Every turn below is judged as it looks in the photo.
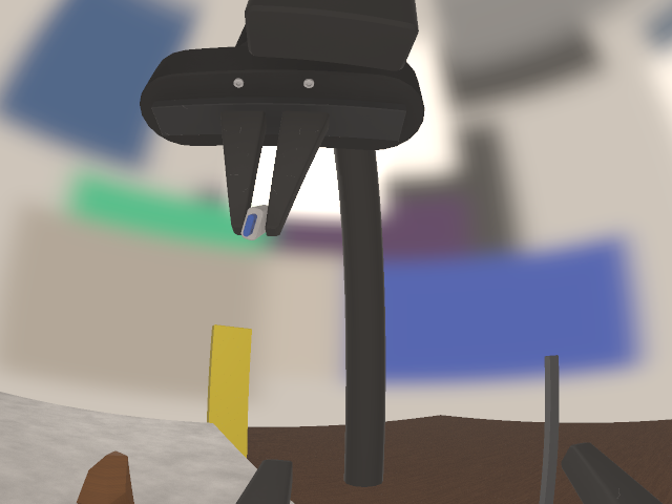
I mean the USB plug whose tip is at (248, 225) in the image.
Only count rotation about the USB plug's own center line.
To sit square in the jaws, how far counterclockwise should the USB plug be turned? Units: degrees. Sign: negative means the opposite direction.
15.6
